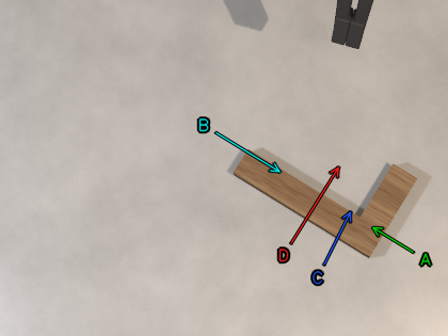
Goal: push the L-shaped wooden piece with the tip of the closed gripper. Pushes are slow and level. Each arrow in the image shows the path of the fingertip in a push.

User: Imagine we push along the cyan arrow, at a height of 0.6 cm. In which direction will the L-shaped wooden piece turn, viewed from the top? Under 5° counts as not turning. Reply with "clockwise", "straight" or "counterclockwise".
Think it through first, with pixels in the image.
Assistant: The push goes from [215, 132] to [279, 171].
In the image, it goes mostly right.
The center of mass is at [331, 202].
The push's line passes through the center of mass.
Pushing right, through the center of mass, slides it with almost no turn.
Answer: straight
